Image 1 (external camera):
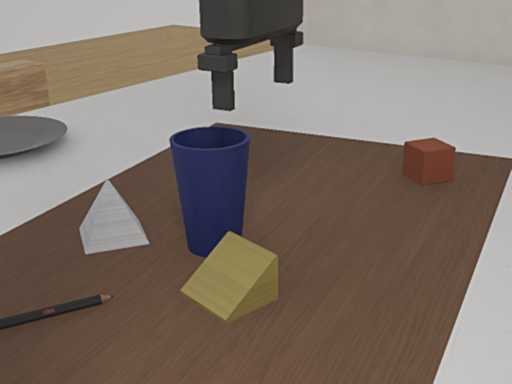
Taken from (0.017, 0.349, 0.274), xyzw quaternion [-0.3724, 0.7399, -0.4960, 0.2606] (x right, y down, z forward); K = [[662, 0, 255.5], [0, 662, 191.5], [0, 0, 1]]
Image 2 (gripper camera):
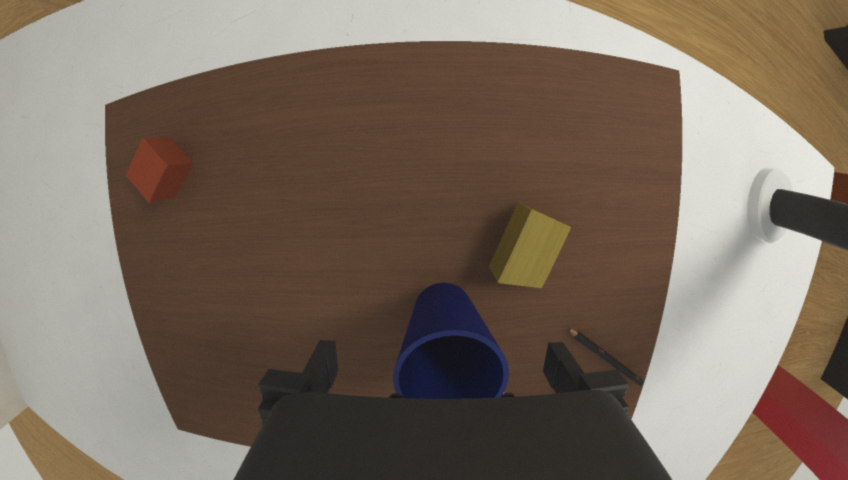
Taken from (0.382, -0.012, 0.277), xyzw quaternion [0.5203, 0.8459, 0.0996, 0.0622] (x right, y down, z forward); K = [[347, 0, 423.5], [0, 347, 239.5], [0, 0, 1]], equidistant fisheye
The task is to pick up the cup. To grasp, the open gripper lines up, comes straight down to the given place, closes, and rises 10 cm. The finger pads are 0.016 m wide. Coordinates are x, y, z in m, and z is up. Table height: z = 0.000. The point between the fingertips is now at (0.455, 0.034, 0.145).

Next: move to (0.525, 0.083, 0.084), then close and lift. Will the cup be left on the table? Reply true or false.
true
